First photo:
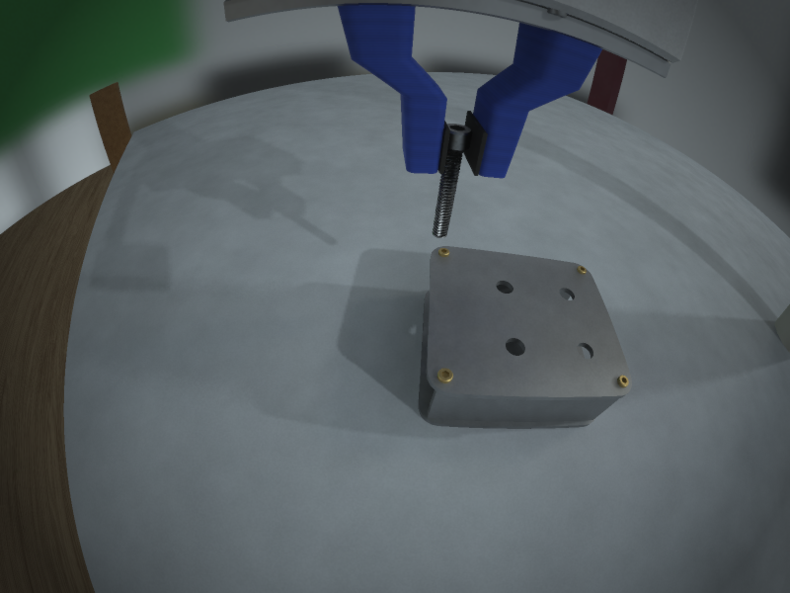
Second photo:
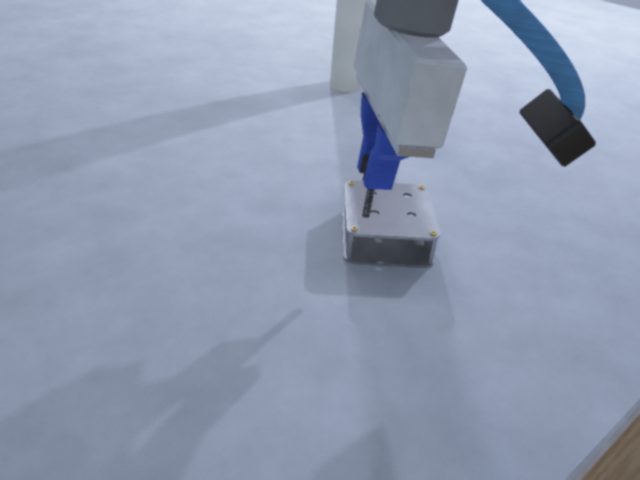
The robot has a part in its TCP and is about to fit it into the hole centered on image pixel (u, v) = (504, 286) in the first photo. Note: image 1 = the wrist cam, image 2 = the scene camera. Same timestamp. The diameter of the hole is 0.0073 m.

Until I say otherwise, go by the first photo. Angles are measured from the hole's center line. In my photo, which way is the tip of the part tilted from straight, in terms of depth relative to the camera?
Away from the camera
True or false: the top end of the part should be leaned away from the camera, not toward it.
True
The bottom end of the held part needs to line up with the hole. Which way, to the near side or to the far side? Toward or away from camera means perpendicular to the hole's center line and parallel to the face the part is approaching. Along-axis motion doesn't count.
near side
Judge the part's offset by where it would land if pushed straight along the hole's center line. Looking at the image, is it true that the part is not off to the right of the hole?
Yes
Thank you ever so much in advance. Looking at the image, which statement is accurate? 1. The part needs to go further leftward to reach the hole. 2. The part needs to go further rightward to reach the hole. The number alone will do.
2
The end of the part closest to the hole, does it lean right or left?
It leans left.
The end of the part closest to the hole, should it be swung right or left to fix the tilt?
It should be swung right.
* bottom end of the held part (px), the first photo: (439, 233)
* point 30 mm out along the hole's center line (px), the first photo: (527, 224)
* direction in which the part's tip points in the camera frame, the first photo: [-0.05, 0.63, 0.77]
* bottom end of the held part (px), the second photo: (365, 216)
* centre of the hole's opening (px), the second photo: (374, 212)
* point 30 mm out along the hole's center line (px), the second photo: (379, 178)
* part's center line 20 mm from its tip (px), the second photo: (370, 191)
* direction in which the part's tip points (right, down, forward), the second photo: [-0.12, 0.81, 0.57]
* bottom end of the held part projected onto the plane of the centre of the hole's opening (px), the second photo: (363, 232)
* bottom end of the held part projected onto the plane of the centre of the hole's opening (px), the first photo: (434, 262)
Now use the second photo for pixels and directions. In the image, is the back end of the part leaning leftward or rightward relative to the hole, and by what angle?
Rightward, 4°
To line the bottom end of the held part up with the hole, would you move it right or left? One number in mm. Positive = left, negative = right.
-6
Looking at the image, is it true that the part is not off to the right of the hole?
Yes
